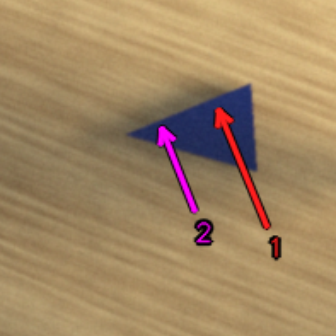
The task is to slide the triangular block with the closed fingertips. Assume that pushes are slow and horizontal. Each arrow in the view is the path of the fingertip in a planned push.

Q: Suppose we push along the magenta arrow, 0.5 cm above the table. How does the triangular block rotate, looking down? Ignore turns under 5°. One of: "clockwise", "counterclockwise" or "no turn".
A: clockwise

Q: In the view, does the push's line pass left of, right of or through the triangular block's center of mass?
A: Left of it

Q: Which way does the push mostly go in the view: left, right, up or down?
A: up
